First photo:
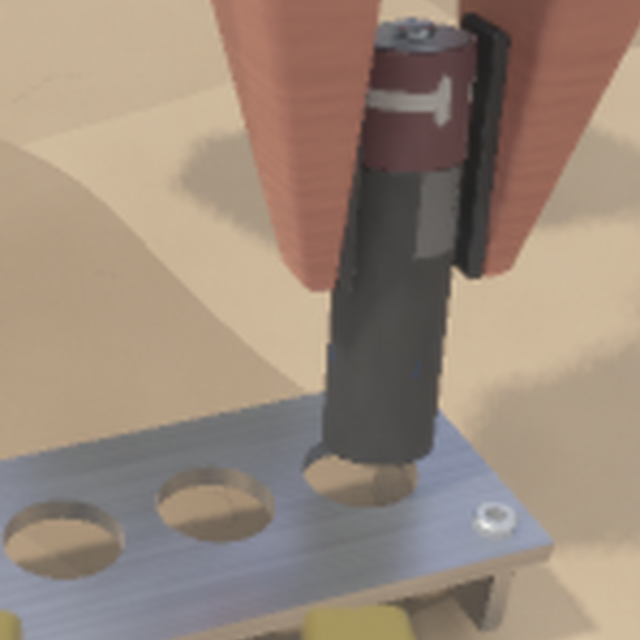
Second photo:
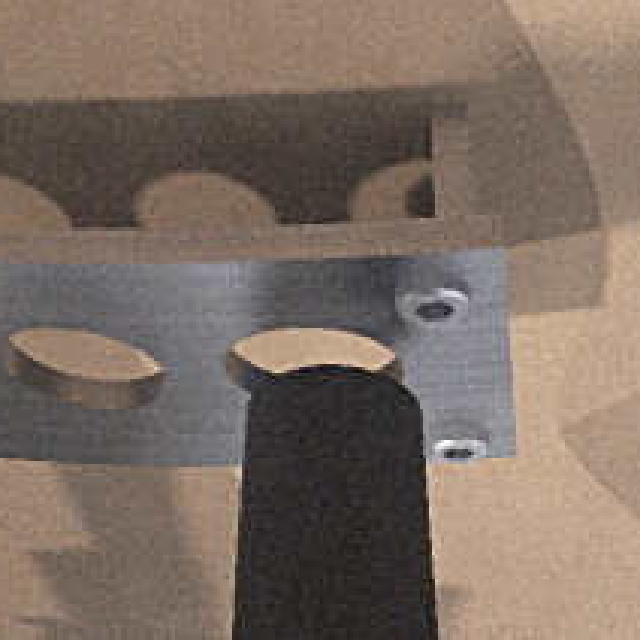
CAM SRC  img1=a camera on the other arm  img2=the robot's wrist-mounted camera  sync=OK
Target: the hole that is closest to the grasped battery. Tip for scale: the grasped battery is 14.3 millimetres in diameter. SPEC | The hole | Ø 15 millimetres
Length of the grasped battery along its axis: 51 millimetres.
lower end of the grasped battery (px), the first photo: (377, 443)
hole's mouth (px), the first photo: (360, 470)
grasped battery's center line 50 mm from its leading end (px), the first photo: (413, 35)
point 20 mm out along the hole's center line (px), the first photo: (382, 339)
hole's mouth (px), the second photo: (314, 371)
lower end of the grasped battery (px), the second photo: (334, 414)
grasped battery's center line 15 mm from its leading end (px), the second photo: (334, 570)
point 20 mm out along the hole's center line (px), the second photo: (310, 595)
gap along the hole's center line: 4 mm
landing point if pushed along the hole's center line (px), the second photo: (334, 371)
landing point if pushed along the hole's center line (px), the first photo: (372, 468)

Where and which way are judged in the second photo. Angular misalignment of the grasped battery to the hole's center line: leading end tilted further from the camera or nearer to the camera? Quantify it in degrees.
further, 11.1°

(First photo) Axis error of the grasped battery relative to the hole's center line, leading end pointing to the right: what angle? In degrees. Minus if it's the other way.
4.2

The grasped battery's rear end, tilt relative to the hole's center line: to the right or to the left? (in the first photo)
left
